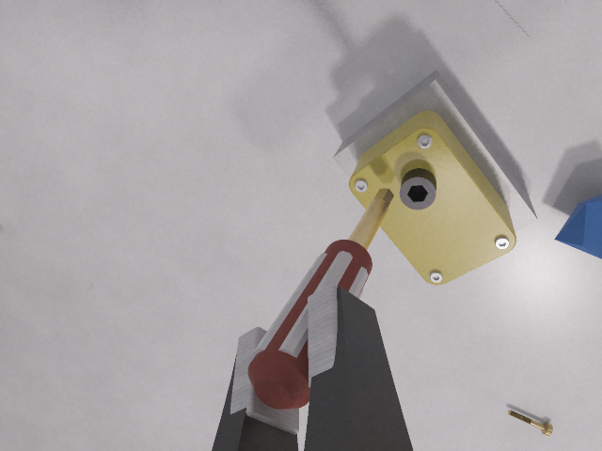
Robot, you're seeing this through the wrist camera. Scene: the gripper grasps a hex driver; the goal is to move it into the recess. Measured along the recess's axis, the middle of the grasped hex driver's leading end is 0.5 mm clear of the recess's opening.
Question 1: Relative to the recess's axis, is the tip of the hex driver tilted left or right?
right

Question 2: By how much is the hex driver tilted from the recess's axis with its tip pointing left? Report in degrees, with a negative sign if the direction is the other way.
-7

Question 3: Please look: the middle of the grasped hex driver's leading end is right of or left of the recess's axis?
left

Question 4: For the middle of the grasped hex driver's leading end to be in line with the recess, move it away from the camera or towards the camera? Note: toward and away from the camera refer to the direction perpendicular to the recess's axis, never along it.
towards

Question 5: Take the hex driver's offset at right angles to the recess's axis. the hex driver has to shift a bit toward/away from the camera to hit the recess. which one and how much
toward, 3 mm

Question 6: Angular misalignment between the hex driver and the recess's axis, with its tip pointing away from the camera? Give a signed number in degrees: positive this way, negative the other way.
-2

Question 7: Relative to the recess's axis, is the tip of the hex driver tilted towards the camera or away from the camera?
towards
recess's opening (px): (417, 193)
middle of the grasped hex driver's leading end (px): (385, 195)
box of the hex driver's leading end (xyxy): [377, 187, 394, 202]
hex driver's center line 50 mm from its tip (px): (343, 269)
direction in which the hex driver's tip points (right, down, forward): [0.38, -0.47, 0.80]
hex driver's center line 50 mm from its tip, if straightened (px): (365, 268)
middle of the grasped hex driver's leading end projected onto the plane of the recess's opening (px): (385, 194)
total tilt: 7°
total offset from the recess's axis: 11 mm
